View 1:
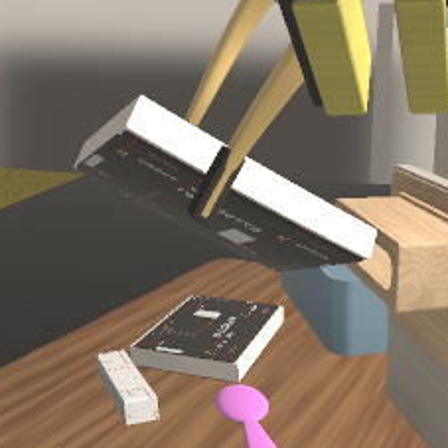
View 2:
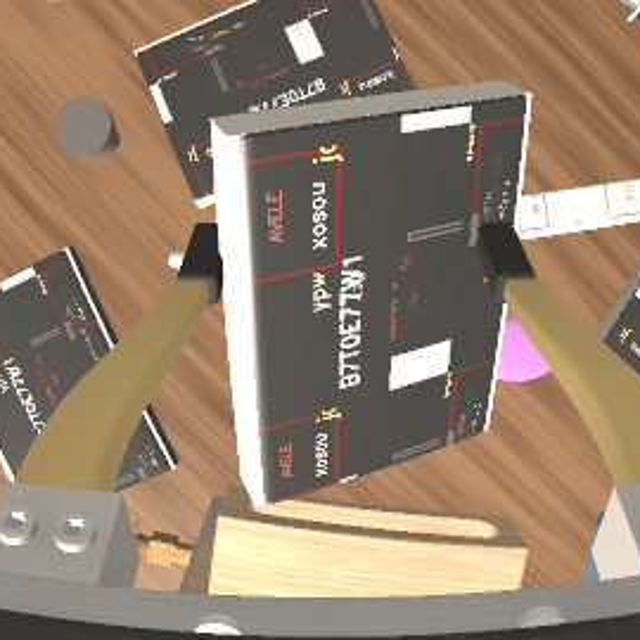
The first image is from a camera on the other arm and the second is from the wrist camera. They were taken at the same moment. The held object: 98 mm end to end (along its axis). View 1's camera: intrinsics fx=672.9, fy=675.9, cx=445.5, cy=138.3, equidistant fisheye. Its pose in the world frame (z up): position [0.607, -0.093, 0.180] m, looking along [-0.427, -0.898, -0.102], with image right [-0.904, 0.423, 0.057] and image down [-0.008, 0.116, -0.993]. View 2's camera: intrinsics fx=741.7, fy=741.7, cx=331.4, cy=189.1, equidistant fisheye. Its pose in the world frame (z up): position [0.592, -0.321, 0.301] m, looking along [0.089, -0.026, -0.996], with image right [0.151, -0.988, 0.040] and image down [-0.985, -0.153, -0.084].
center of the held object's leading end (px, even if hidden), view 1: (319, 252)
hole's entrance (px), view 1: (361, 249)
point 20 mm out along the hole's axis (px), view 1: (314, 251)
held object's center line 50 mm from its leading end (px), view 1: (214, 198)
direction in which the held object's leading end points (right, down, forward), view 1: [0.69, 0.47, 0.55]
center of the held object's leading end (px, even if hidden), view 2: (371, 454)
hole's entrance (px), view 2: (374, 519)
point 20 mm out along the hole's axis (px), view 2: (385, 452)
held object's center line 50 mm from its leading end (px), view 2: (377, 302)
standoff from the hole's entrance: 19.0 mm
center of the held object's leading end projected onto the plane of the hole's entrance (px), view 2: (360, 518)
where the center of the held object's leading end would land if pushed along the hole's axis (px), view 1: (364, 250)
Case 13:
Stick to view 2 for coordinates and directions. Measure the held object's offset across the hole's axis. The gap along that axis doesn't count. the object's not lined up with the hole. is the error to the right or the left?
to the left
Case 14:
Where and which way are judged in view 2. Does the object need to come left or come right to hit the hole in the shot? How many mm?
Right, 3.7 mm
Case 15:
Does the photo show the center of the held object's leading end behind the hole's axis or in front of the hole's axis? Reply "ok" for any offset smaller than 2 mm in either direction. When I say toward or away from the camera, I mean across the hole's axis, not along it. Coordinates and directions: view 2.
ok
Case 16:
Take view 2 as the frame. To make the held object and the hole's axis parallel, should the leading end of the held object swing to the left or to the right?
left
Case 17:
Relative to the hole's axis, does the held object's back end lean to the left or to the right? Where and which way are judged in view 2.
left
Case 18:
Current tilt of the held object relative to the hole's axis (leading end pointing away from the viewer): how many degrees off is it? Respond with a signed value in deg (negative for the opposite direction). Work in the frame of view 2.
30
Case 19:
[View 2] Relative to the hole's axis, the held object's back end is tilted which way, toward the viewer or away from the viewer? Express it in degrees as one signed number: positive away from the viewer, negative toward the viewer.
-30
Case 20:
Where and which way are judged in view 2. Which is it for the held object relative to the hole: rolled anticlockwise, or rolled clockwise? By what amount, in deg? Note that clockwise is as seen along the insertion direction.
anticlockwise, 24°
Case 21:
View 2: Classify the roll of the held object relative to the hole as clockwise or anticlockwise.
anticlockwise
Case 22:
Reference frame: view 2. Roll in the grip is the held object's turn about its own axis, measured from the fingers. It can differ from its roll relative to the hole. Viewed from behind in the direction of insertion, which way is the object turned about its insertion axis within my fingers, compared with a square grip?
Anticlockwise
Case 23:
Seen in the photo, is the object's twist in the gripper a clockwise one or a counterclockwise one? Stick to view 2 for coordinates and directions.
It's a counterclockwise twist.
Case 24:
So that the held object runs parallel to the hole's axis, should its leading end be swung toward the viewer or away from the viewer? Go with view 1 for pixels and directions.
toward
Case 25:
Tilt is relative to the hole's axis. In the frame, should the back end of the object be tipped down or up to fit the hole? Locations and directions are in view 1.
down
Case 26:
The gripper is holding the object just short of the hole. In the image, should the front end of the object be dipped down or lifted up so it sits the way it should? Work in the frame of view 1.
up
